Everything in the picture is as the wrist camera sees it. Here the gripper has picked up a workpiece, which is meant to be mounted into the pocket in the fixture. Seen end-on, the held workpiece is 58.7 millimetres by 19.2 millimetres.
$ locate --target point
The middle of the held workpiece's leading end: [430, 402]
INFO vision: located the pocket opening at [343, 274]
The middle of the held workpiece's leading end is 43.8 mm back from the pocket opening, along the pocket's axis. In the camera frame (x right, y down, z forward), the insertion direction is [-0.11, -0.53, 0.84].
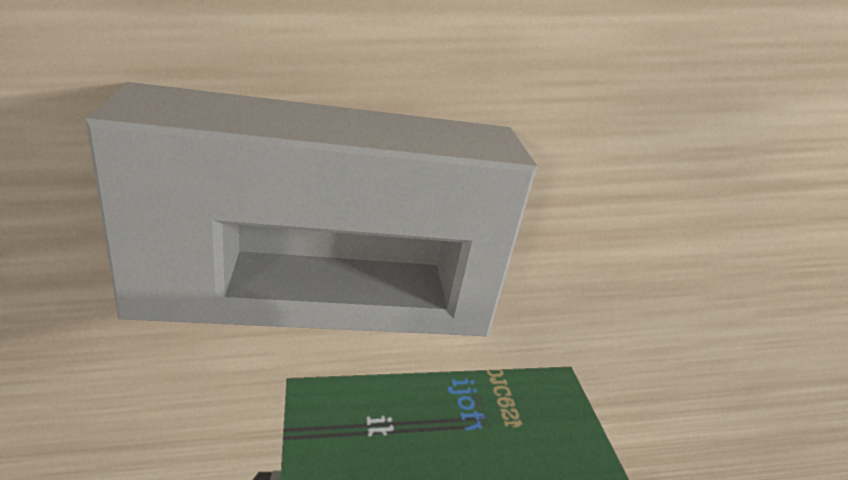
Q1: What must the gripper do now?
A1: Swing the workpiece's back end 3° left and 2° towards the camera, pivoting on its leading end. Twist it 3° clockwise, as seen from its back end. Move the workpiece 18 mm left and 4 mm towards the camera. Then push it straight in.
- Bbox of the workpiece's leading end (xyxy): [286, 365, 571, 440]
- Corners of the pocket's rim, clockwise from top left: [220, 227], [463, 246], [448, 313], [223, 301]
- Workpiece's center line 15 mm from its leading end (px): [443, 466]
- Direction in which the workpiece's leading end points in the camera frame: [-0.16, -0.55, 0.82]
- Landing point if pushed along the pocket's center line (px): [411, 280]
